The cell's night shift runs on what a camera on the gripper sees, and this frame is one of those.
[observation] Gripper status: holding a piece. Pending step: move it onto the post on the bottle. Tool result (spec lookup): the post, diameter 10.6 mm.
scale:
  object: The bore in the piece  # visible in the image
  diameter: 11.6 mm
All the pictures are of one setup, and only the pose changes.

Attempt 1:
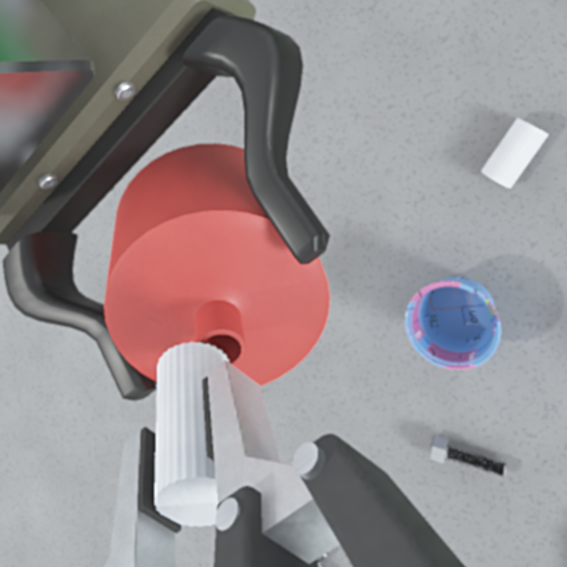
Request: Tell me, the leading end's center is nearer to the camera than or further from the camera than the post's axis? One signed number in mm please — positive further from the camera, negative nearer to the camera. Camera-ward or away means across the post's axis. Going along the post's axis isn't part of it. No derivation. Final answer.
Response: 3

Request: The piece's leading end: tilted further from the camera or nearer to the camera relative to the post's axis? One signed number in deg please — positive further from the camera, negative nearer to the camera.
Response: -7.5

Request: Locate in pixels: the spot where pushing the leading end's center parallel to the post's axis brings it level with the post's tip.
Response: [193, 362]

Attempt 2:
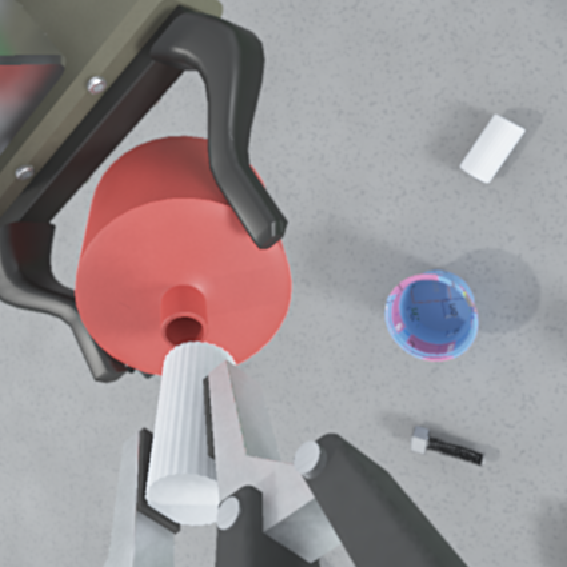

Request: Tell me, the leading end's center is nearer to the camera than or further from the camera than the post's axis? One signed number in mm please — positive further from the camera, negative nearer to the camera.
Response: 3

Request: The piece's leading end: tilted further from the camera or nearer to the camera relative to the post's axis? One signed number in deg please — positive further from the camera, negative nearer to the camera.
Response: -6.1

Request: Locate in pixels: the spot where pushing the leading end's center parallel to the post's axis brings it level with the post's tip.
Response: [198, 340]

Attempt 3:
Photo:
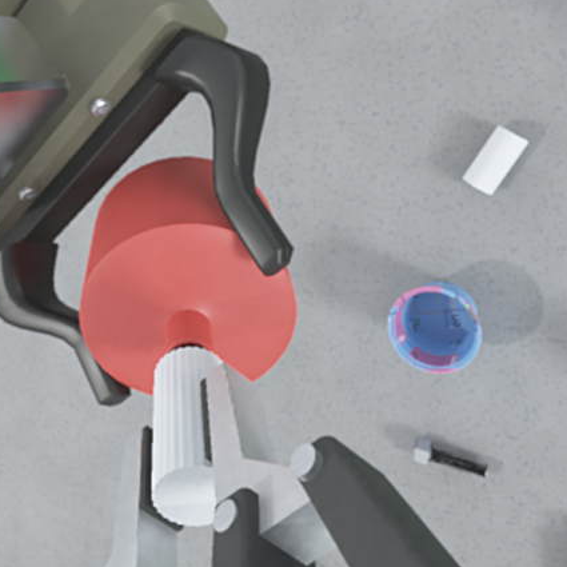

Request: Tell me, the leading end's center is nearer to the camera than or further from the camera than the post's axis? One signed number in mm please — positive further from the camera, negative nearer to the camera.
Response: 0

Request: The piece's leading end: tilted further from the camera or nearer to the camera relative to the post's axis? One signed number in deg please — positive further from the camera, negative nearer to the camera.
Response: 0.0

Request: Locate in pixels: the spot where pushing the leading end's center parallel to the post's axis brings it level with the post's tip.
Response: [189, 358]

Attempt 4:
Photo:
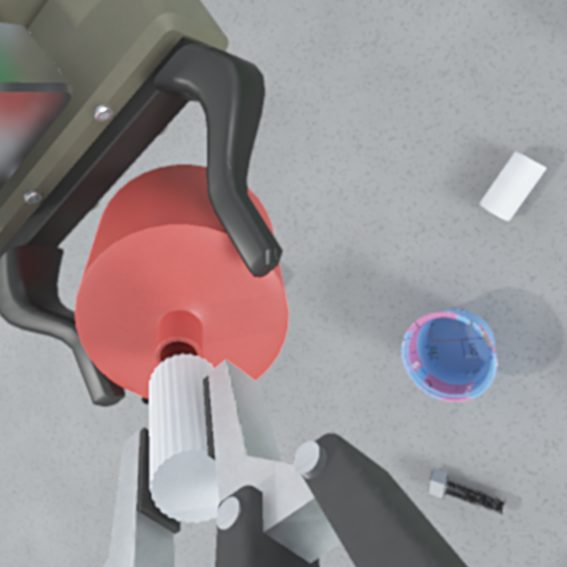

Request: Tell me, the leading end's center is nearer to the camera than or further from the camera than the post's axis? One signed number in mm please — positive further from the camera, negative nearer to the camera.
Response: 2

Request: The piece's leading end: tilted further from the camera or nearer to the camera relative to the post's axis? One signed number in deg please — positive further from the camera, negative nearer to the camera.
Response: 6.9

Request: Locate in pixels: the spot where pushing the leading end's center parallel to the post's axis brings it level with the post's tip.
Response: [185, 363]

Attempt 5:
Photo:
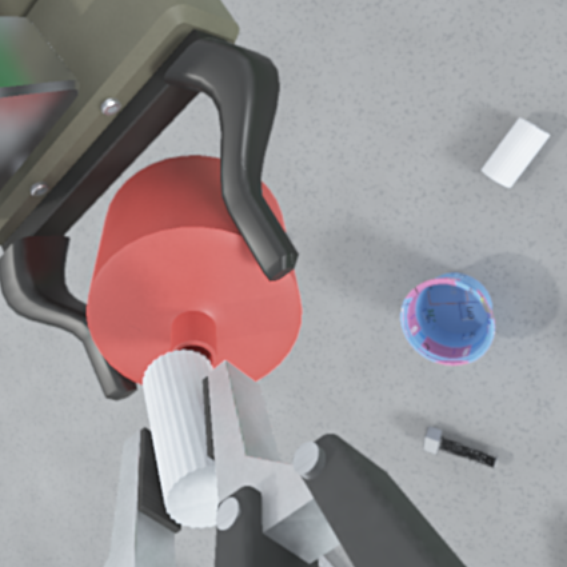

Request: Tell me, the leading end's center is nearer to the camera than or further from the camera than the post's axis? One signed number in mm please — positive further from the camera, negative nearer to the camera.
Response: -1

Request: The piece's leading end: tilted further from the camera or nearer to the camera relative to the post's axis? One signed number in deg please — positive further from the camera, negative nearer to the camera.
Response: 2.8

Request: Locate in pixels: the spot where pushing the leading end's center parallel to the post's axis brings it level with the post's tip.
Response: [179, 355]

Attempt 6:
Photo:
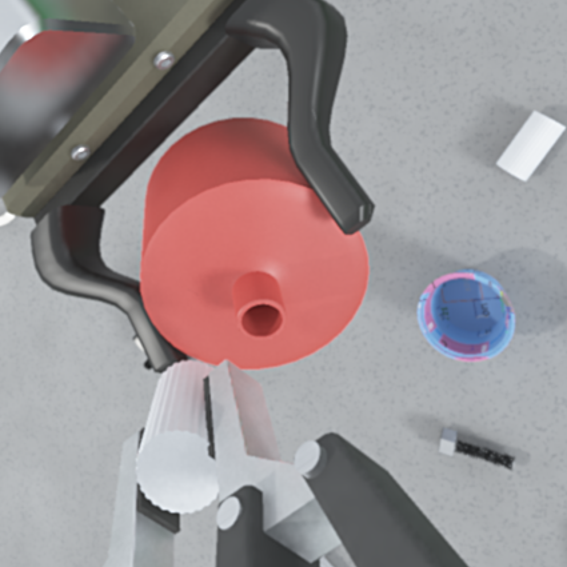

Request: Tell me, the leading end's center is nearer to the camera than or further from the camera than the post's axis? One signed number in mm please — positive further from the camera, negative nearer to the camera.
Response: 15

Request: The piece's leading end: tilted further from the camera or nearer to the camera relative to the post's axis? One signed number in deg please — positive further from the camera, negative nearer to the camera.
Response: 19.1

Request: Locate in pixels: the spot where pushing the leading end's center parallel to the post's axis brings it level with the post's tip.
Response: [191, 382]

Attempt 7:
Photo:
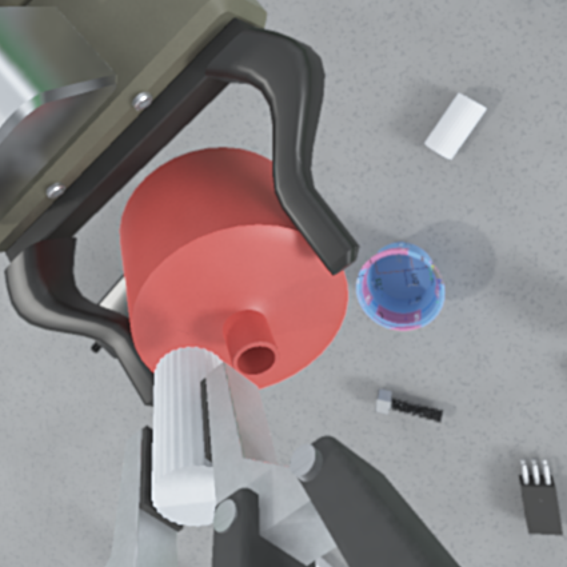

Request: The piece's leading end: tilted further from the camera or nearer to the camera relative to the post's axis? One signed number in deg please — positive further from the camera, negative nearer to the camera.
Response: 6.0

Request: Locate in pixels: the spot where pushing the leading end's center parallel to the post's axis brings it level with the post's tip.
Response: [189, 369]
